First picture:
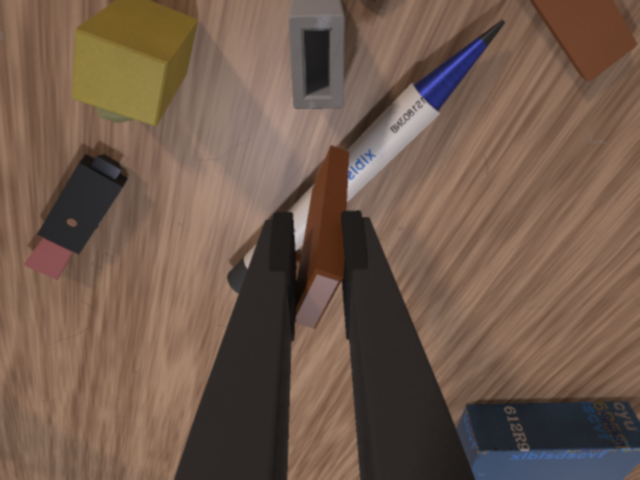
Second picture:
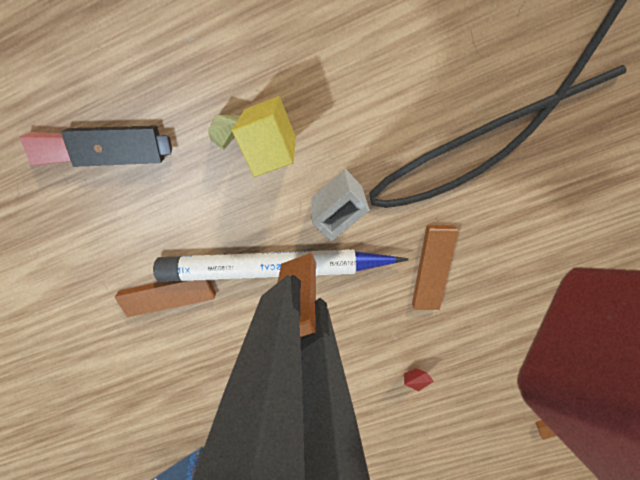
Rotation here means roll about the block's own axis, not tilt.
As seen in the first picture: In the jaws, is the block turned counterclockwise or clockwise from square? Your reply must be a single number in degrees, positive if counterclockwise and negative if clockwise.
-21.0
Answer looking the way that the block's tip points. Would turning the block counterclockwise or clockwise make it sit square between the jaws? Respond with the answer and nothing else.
Counterclockwise
